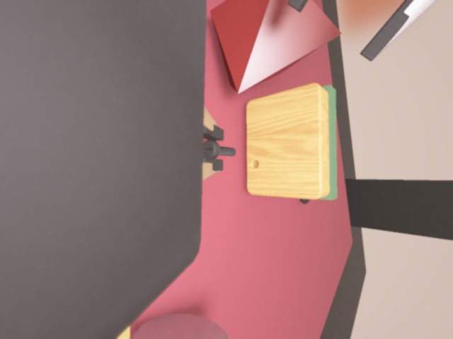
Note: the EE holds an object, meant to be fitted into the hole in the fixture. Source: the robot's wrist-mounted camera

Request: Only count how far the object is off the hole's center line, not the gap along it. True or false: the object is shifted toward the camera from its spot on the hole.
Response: True
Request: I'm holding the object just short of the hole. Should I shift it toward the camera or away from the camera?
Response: I should shift it away from the camera.
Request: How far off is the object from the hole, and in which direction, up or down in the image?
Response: 8.0 mm up
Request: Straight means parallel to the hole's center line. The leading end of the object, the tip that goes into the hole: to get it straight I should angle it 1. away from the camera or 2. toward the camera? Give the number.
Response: 2
